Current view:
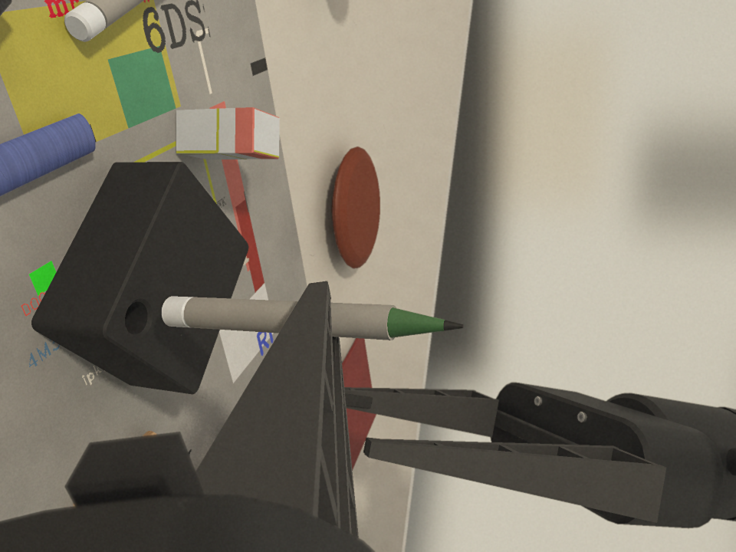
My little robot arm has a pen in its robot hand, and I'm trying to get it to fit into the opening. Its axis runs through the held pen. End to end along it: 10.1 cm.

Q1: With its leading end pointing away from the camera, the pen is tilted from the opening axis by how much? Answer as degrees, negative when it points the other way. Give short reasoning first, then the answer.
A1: Leading end at (169, 311)
50 mm back along its center line: (299, 317)
If it were straight, that would be at (303, 323)
The difference has a component of 3.9 px closer to the camera
At about 1.38 px/mm, that's 3.9 / 1.38 = 2.8 mm
Its rear end leans asin(2.8 / 50) = 3° that way, so its leading end points farther from the camera
Final answer: 3
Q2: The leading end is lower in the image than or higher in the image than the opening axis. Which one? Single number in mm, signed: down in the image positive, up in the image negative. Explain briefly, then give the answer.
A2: Leading end at (169, 311), opening at (139, 318)
Gap along the axis ≈ 11.1 mm
Pushed straight in, it lands at (142, 308)
Its miss has a component of 10.0 px up in the image
Scale that way ≈ 2.92 px/mm
Offset = 10.0 / 2.92 = 3.4 mm
Final answer: -3.4
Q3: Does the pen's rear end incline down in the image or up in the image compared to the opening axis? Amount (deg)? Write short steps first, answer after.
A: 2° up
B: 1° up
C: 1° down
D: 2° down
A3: Leading end at (169, 311)
50 mm back along its center line: (299, 317)
If it were straight, that would be at (303, 323)
The difference has a component of 5.2 px up in the image
At about 3.24 px/mm, that's 5.2 / 3.24 = 1.6 mm
Its rear end leans asin(1.6 / 50) = 2° that way, so its leading end points down in the image
Final answer: A
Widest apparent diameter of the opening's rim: 33 px
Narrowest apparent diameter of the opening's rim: 22 px
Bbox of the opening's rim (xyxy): [127, 302, 150, 334]
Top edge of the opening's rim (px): (141, 302)
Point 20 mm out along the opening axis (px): (188, 323)
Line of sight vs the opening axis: 50°
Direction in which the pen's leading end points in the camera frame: [-0.93, -0.02, 0.37]
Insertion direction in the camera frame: [-0.95, -0.06, 0.32]
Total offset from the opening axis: 3.6 mm
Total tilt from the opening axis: 4°
